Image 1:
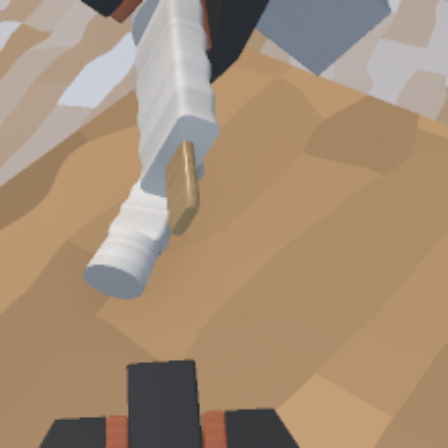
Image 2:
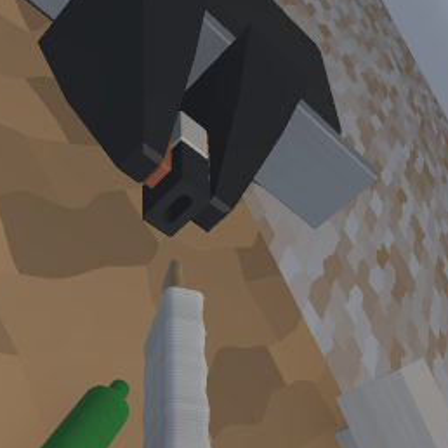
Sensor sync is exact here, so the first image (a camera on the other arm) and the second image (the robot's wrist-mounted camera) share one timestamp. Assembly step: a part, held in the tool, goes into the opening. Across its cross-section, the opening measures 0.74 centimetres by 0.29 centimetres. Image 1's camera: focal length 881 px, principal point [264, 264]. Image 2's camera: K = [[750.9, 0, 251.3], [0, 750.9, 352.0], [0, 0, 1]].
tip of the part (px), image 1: [184, 221]
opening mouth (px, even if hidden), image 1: [162, 392]
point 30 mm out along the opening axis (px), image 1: [150, 196]
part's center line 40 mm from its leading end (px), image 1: [167, 30]
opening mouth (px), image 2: [176, 209]
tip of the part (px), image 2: [172, 271]
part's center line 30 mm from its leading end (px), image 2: [174, 426]
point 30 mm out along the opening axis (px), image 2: [178, 329]
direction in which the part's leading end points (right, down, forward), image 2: [-0.08, -0.75, 0.66]
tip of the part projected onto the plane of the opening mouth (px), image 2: [170, 186]
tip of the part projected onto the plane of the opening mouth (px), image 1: [198, 373]
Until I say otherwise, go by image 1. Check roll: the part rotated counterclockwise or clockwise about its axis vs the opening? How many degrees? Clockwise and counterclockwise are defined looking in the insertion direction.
counterclockwise, 25°
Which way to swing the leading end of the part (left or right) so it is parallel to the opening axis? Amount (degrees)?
0°
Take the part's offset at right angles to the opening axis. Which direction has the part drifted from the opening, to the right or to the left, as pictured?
It has drifted to the right.
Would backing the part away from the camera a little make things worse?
No
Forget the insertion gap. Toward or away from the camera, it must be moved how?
Away from the camera
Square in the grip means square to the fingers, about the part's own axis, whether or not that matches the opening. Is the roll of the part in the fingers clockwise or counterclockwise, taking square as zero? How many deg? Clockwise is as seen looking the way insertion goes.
clockwise, 16°
